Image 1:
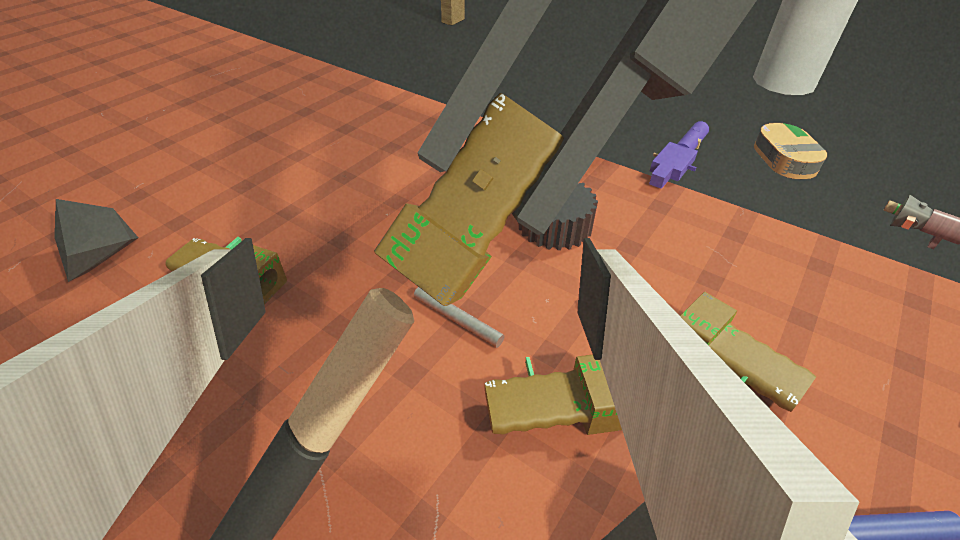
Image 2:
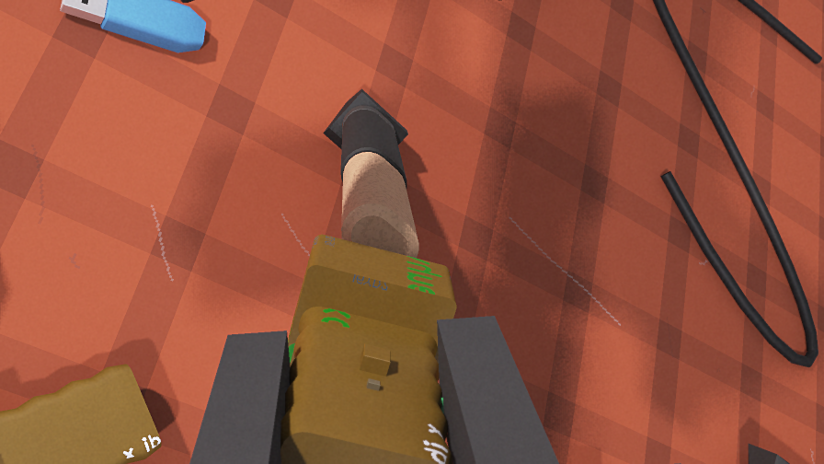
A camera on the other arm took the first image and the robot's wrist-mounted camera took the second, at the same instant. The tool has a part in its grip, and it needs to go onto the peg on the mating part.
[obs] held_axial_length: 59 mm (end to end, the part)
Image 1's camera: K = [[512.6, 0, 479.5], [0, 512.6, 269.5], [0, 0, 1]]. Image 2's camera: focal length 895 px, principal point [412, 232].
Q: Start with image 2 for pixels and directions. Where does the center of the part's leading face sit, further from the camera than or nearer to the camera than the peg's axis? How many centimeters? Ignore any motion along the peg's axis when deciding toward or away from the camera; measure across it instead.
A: 0.95 cm further
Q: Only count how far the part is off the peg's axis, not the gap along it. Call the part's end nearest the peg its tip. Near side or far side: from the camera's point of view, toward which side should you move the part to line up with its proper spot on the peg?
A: Near side
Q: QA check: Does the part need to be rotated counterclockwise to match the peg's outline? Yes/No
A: No
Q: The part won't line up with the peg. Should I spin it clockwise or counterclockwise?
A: Spin it 27.3° clockwise.
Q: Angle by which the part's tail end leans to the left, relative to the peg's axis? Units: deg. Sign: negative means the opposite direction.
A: +1.9
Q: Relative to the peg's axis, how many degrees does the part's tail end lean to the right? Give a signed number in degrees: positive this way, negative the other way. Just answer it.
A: -1.9
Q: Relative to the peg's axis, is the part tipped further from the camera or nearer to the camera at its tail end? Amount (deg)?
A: 0.8° further
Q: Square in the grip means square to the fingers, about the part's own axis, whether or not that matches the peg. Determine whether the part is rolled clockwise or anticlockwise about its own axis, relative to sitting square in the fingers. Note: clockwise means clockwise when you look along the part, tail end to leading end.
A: Clockwise
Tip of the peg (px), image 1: [395, 300]
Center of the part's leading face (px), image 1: [419, 276]
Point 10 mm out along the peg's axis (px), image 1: [413, 273]
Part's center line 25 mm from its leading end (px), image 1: [465, 211]
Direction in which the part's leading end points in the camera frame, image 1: [-0.58, 0.80, 0.16]
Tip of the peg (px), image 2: [380, 243]
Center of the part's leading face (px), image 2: [369, 301]
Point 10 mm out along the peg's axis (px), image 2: [382, 258]
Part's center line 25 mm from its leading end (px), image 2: [367, 357]
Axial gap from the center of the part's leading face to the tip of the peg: 0.78 cm
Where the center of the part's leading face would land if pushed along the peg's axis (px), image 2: [368, 287]
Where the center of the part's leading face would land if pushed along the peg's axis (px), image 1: [406, 296]
